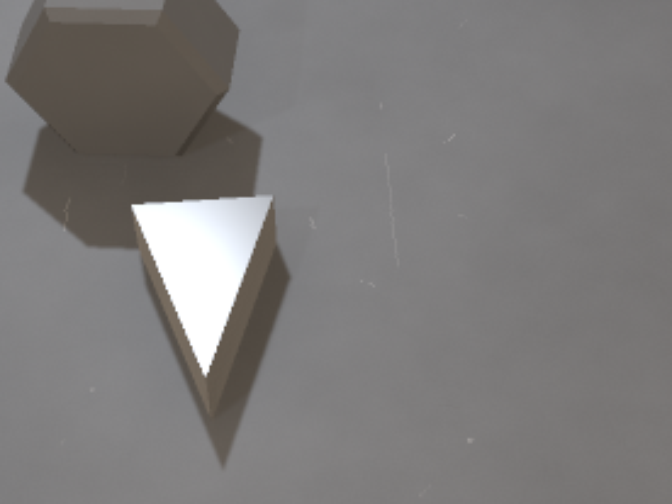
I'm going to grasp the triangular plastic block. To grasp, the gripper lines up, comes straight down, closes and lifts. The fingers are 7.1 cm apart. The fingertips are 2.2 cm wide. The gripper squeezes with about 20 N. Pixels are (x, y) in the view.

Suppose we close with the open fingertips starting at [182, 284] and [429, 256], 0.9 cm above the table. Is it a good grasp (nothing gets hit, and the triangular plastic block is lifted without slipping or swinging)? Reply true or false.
false
